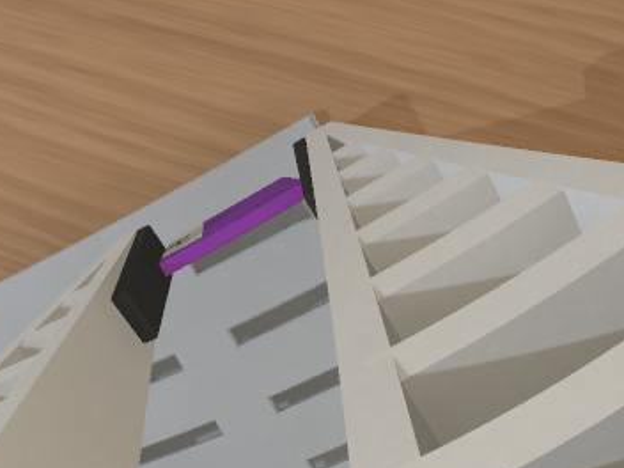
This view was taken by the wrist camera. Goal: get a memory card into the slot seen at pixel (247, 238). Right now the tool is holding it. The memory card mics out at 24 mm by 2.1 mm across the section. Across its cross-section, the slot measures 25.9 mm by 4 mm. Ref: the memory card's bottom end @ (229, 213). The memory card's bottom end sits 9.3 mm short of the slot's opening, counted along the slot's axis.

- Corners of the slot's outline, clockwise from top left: (188, 258), (299, 199), (309, 216), (197, 274)
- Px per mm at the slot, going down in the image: 4.8
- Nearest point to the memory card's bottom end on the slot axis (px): (240, 248)
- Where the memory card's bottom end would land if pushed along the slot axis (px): (237, 205)
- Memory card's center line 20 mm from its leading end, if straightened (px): (208, 235)
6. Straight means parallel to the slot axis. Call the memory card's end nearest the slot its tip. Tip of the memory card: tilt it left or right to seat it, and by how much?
Right by 11°
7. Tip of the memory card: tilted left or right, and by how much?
Left by 11°
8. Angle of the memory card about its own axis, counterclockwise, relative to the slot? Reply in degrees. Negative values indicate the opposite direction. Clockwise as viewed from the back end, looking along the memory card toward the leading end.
0
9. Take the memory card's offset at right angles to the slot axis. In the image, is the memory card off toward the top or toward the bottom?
Top
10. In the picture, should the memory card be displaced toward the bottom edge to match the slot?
Yes
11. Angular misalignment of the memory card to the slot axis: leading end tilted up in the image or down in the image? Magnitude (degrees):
6° down
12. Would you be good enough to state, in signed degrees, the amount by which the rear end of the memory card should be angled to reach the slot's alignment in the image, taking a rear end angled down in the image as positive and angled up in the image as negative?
+6°
